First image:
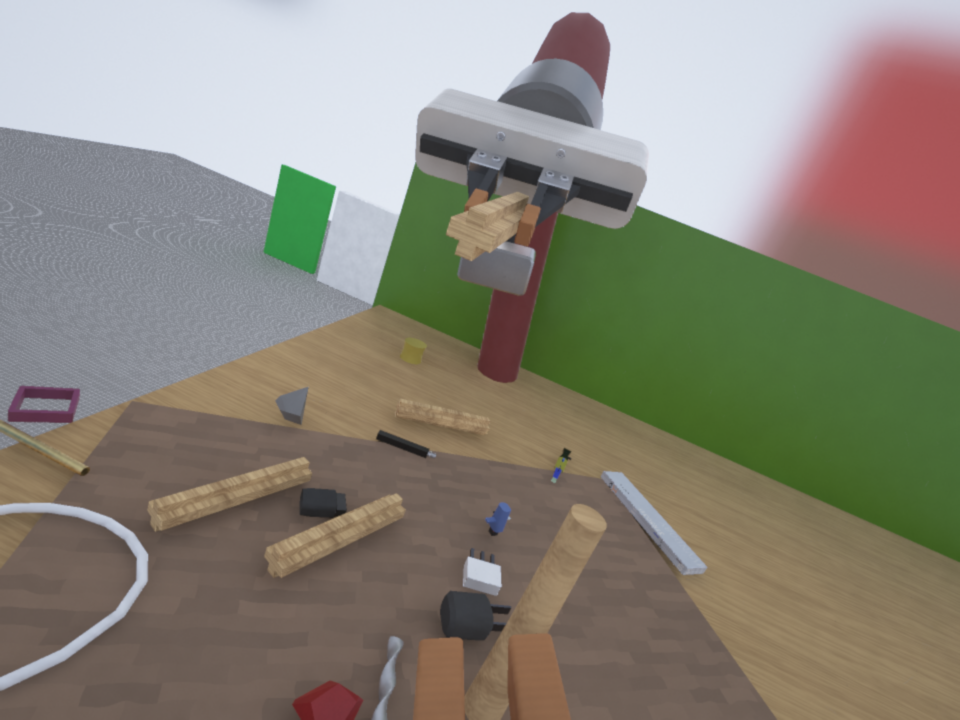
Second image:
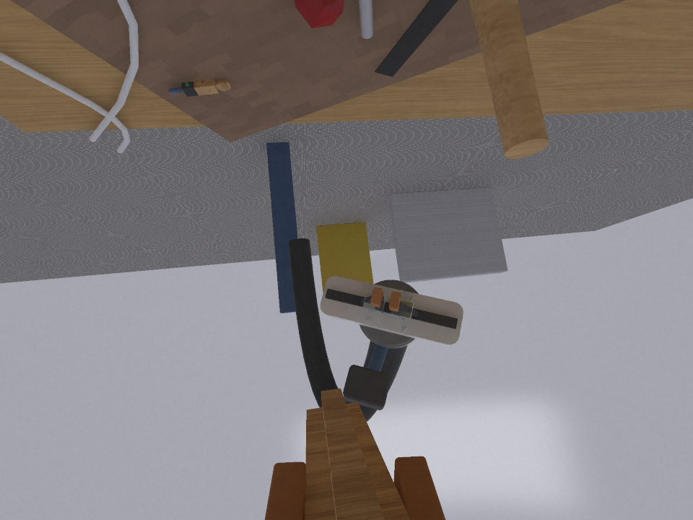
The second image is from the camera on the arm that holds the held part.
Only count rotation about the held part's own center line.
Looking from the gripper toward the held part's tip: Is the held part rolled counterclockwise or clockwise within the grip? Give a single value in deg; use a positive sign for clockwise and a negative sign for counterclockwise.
-5
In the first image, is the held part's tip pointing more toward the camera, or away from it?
toward
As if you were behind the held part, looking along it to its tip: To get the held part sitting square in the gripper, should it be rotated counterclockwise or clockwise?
clockwise
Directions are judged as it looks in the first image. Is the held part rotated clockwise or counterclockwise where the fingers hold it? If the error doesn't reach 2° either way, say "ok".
clockwise
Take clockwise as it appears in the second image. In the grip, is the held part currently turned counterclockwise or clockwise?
counterclockwise
